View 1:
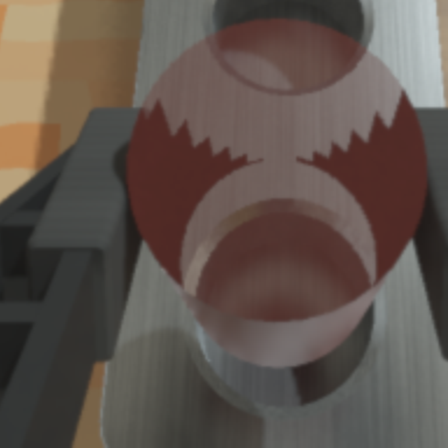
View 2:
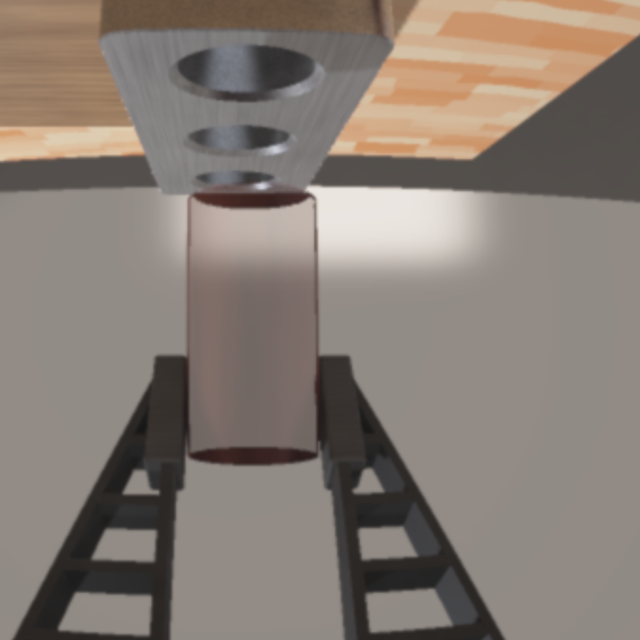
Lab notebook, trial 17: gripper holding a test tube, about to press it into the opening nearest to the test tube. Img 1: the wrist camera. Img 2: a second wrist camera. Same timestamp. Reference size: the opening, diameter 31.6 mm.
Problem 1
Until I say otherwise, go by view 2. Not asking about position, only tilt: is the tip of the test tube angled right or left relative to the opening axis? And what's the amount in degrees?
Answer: 0°

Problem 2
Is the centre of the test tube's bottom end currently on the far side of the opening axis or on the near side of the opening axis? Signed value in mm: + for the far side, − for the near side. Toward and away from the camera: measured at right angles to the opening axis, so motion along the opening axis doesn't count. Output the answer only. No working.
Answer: 1.2

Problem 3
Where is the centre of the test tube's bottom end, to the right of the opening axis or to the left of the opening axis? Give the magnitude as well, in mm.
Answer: right, 1.0 mm

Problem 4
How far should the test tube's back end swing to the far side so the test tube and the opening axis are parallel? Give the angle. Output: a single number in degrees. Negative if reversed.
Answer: 3

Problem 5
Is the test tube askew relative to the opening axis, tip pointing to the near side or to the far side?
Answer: far side

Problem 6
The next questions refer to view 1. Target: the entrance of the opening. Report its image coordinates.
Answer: [284, 302]

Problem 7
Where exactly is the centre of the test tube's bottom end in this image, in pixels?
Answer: [278, 259]

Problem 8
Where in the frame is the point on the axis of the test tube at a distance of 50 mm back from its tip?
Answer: [277, 175]

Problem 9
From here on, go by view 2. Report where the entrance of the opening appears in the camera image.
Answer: [246, 76]

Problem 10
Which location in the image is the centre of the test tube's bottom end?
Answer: [252, 196]

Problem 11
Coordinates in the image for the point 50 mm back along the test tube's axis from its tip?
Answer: [253, 424]

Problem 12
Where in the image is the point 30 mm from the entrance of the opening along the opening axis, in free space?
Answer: [247, 203]

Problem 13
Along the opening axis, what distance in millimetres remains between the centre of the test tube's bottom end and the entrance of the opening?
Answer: 28.3 mm

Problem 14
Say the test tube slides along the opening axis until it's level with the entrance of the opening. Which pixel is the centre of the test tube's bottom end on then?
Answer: [251, 78]

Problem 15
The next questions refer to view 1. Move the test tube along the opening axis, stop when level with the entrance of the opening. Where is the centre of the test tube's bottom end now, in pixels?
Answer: [278, 294]

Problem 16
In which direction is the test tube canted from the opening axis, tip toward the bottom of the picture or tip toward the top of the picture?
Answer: up
